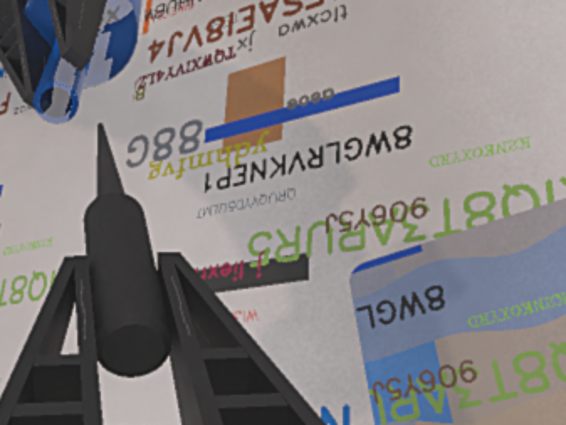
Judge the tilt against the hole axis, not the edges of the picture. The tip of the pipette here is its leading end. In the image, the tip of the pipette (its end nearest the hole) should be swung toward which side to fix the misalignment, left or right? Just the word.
right
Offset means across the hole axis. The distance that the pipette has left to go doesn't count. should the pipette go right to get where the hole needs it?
no
